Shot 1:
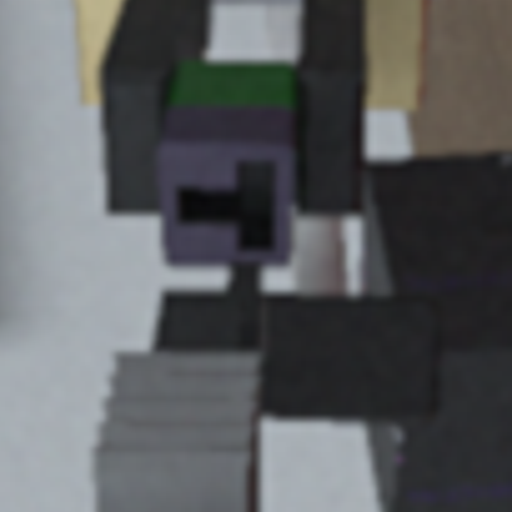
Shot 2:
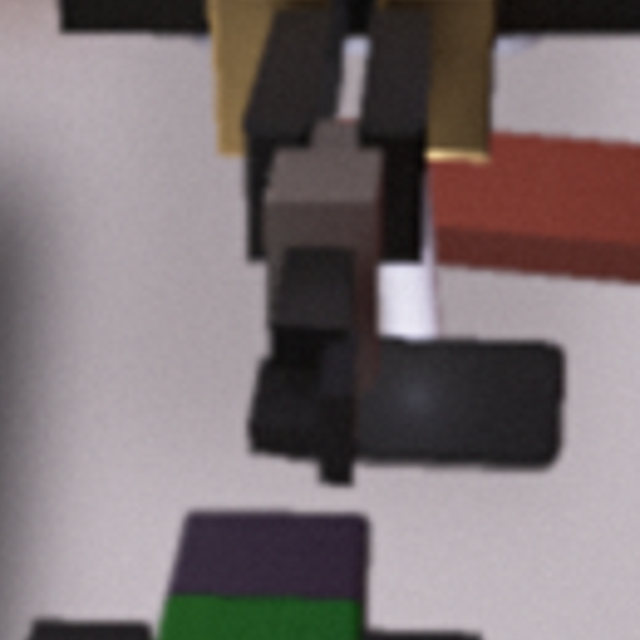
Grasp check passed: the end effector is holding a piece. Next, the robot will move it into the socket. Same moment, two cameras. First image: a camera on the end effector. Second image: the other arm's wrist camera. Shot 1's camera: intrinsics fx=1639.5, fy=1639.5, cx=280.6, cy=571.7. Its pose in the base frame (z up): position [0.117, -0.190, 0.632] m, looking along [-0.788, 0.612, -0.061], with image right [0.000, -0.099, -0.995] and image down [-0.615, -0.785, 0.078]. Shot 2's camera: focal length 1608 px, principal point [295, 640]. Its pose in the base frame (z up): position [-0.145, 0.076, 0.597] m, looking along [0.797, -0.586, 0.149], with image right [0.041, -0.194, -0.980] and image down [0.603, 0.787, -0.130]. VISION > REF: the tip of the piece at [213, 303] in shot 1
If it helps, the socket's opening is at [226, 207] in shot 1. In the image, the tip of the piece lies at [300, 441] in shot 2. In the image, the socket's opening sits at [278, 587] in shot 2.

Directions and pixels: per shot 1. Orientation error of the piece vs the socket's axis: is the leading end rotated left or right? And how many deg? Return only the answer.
0°
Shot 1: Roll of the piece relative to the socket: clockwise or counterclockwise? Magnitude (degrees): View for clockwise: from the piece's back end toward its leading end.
0°
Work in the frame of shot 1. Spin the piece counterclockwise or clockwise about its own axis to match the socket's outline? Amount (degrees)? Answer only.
0°
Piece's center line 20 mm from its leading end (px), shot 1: [201, 387]
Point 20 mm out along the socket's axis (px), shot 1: [217, 273]
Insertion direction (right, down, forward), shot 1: [0.03, -0.59, 0.81]
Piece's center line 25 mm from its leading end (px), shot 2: [315, 339]
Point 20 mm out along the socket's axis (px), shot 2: [294, 479]
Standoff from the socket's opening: 28 mm
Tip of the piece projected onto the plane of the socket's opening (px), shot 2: [278, 587]
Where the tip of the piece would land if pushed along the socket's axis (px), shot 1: [226, 207]
